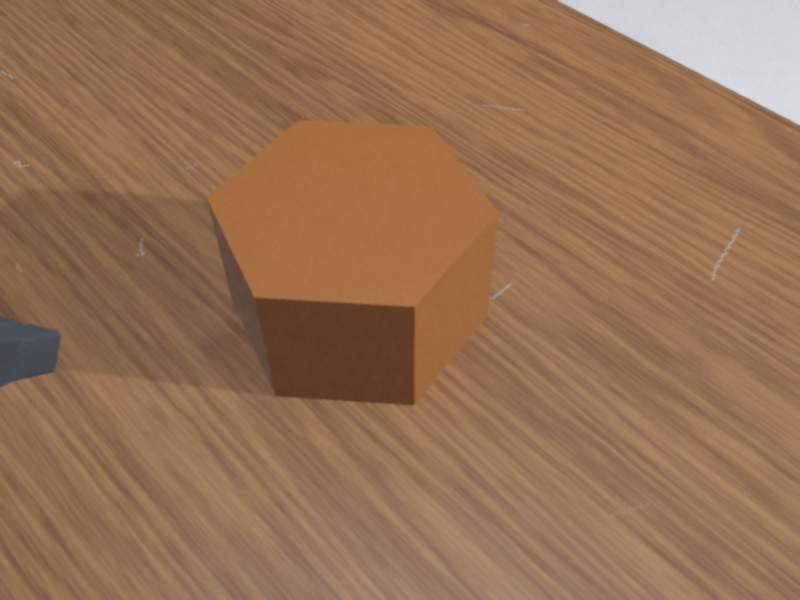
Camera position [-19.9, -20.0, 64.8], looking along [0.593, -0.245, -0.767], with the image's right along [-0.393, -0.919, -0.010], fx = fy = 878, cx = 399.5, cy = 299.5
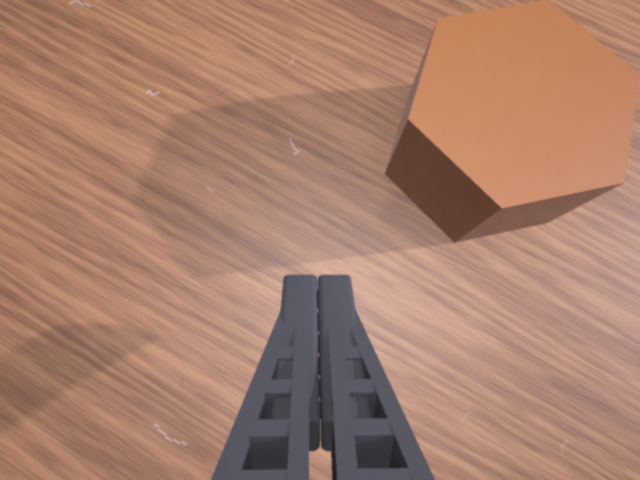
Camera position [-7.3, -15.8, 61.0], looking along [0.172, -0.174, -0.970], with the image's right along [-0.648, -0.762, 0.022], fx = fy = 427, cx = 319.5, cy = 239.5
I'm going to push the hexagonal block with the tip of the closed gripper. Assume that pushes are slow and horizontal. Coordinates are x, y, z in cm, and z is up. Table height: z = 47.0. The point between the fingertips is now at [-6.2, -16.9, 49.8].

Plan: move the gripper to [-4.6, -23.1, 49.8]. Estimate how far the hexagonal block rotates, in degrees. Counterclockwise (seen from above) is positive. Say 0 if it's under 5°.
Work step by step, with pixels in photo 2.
The push goes from [317, 288] to [442, 109].
In photo 2, it goes mostly up.
The center of mass is at [497, 130]. Projected to the push's height, it's at [511, 114].
The push's line passes left of the center of mass.
Pushing up, left of the center of mass, turns it clockwise.
Answer: -19

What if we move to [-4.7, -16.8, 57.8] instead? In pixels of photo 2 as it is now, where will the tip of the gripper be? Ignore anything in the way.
[208, 41]
